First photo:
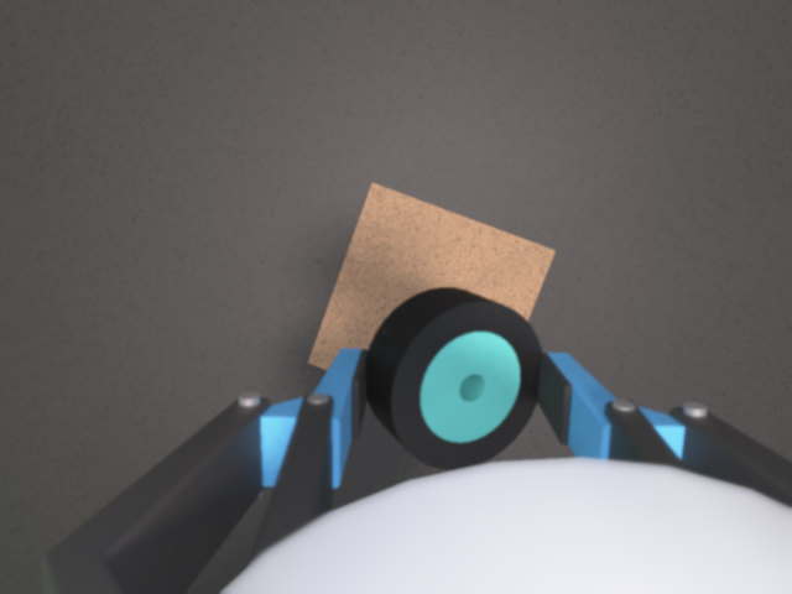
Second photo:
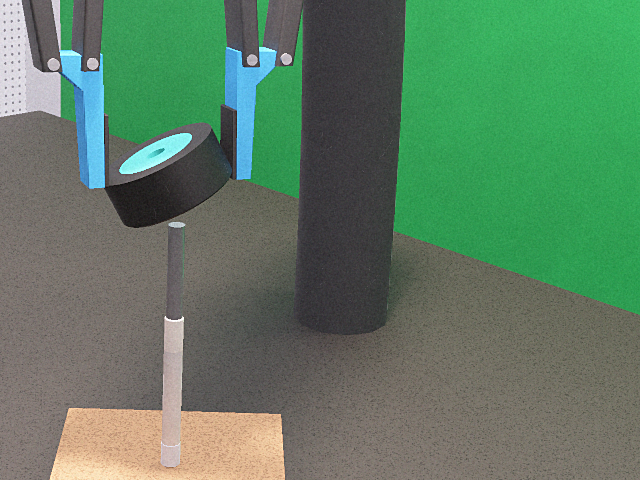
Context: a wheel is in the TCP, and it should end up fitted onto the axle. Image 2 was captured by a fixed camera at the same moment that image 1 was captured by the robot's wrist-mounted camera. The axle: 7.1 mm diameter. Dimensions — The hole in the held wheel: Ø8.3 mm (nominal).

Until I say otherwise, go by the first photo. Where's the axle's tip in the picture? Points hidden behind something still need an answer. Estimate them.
(439, 348)

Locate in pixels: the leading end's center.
(437, 364)

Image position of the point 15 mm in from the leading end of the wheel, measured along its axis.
(461, 381)

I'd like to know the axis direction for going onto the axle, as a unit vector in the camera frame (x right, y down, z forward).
[0.03, -0.10, 0.99]

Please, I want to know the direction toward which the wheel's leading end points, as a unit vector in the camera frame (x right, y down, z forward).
[-0.42, -0.22, 0.88]

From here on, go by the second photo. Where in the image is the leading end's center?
(177, 196)

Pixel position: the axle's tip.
(176, 224)

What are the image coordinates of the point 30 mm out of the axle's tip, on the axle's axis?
(178, 155)

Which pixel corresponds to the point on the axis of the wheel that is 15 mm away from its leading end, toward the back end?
(161, 165)

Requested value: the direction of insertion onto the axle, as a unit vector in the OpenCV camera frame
[-0.06, 0.94, 0.33]

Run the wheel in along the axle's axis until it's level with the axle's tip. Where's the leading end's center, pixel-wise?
(177, 222)

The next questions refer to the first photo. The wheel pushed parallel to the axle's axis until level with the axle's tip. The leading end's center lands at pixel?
(435, 357)

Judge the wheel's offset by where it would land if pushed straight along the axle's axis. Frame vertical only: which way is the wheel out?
Toward the bottom

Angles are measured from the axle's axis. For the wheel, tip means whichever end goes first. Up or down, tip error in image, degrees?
Up 7°

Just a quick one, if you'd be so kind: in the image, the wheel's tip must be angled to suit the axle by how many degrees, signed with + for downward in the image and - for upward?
+7°

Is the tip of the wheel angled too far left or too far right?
Too far left

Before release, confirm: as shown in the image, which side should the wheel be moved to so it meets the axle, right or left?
Right

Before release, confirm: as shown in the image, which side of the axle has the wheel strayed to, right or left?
Left

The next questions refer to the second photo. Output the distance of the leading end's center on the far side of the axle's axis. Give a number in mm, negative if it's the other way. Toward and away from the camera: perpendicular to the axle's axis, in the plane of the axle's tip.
+3.1

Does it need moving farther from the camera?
No.
